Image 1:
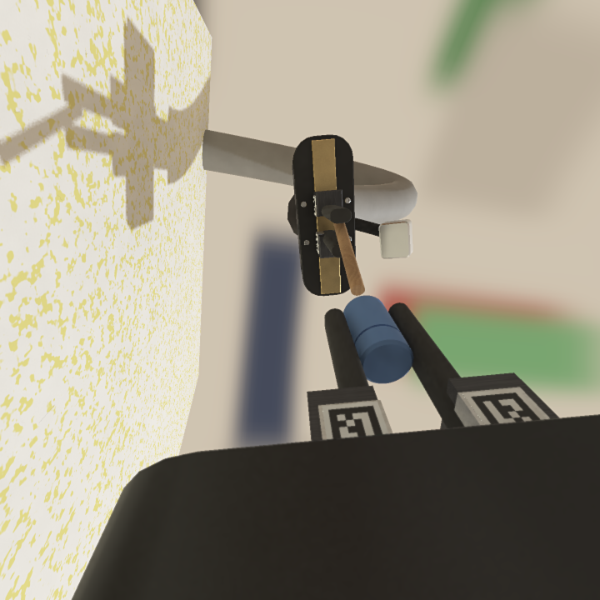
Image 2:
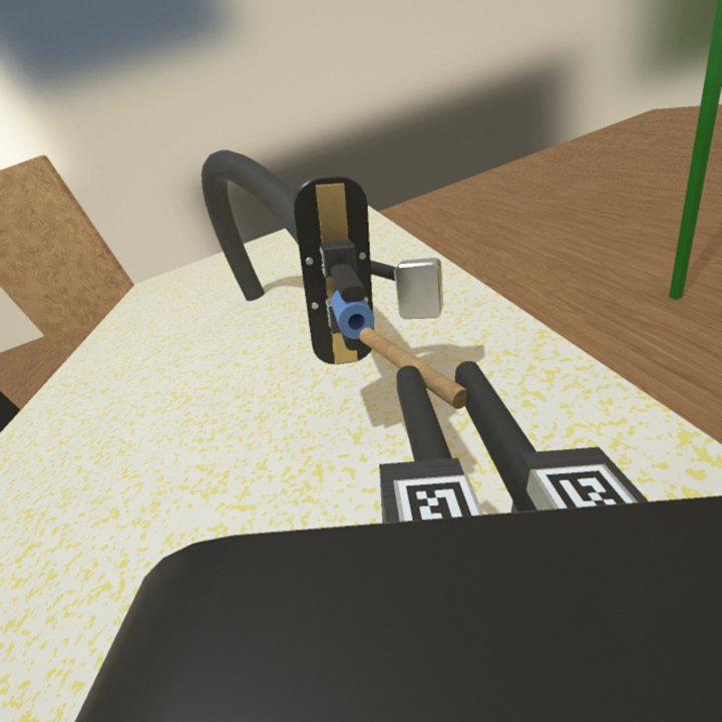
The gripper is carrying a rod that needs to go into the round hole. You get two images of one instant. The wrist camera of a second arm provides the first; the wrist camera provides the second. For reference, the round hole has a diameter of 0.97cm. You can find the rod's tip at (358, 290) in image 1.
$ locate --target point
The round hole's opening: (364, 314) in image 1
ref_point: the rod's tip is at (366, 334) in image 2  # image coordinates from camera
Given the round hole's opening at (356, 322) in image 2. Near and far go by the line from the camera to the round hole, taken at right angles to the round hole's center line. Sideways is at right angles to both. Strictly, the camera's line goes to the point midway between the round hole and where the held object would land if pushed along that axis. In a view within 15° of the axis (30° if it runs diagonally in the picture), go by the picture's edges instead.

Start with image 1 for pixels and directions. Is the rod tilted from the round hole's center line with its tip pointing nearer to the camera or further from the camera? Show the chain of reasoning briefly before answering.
Tip at (358, 290)
50 mm back along its center line: (343, 239)
If it were straight, that would be at (342, 260)
The difference has a component of 19.2 px nearer to the camera
At about 1.41 px/mm, that's 19.2 / 1.41 = 13.6 mm
Its rear end leans asin(13.6 / 50) = 16° that way, so its tip points further from the camera
Answer: Further

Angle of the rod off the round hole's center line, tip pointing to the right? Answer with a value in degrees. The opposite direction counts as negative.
-7

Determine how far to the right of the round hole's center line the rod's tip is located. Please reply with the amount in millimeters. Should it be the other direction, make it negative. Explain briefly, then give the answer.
Tip at (358, 290), round hole at (364, 314)
Gap along the axis ≈ 24.8 mm
Pushed straight in, it lands at (368, 312)
Its miss has a component of 5.5 px to the right
Scale that way ≈ 2.14 px/mm
Offset = 5.5 / 2.14 = 2.6 mm
Answer: 2.6

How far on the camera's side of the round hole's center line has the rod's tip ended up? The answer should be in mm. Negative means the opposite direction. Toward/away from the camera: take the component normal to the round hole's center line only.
0.0

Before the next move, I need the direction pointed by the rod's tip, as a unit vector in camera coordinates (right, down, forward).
[0.06, 0.69, -0.72]

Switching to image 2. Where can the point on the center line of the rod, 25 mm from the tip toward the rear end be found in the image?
(393, 353)

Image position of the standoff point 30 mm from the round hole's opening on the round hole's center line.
(366, 343)

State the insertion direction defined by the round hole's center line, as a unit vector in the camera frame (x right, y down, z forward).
[-0.17, -0.44, 0.88]

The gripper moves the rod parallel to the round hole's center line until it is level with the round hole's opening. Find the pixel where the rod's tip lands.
(358, 317)
